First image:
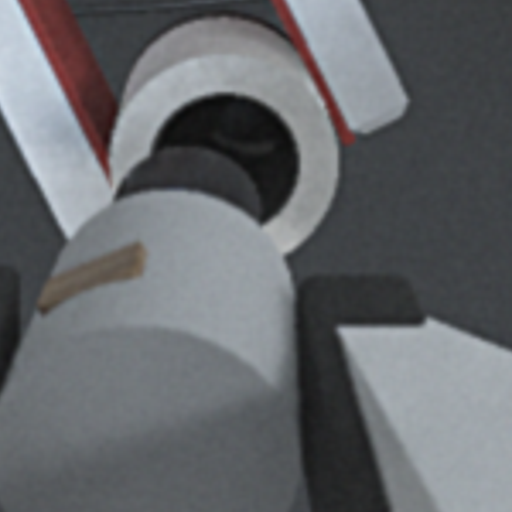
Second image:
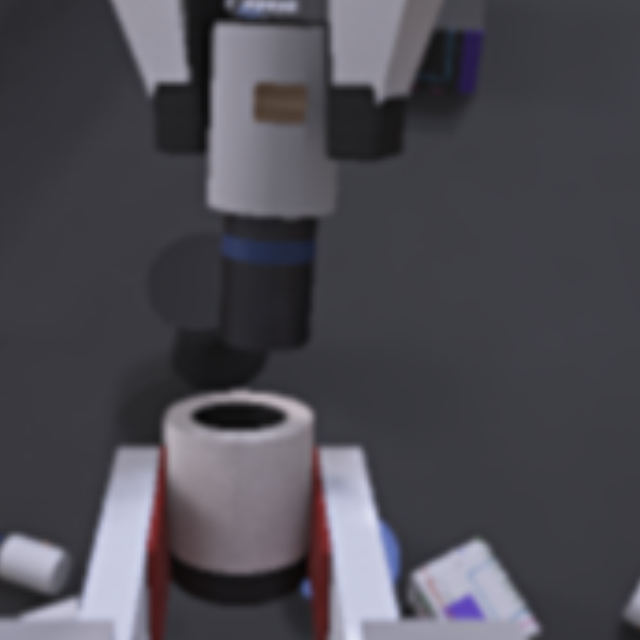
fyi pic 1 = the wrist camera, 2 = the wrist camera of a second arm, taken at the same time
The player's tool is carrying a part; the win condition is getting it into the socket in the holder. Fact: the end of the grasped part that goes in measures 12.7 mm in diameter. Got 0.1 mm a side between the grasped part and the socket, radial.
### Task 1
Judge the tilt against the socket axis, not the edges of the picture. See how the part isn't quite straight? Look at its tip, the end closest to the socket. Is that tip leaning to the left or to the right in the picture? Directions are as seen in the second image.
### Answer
Left
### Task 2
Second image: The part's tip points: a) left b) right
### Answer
a
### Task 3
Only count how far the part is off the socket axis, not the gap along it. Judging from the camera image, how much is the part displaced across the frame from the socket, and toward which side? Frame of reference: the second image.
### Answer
3.5 mm toward the right
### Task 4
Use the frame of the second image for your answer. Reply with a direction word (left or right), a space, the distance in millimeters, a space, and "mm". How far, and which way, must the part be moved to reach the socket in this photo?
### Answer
left 3.5 mm
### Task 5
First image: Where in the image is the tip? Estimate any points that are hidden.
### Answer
(187, 216)
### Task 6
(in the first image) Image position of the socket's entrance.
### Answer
(224, 165)
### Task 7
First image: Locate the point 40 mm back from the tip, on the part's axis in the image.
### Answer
(144, 452)
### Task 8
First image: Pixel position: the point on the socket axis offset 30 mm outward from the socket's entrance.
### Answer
(231, 285)
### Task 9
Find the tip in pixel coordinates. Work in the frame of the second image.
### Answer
(264, 339)
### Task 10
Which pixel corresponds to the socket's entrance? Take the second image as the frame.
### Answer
(239, 415)
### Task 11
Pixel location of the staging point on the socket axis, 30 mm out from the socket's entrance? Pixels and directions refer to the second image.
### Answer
(239, 204)
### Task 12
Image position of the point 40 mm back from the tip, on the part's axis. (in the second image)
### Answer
(281, 37)
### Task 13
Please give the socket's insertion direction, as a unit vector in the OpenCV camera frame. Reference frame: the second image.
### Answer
[0.00, 0.94, 0.33]
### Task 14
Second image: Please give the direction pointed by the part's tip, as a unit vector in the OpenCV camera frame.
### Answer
[-0.05, 0.94, 0.34]
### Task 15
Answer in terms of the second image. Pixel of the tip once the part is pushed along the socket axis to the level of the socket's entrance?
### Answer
(263, 416)
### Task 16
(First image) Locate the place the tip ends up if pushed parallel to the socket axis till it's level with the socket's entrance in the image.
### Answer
(188, 177)
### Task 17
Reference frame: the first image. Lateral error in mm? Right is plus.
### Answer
-3.3 mm
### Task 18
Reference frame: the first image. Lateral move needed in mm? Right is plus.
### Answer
3.3 mm
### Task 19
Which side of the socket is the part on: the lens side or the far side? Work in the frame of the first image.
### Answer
the far side
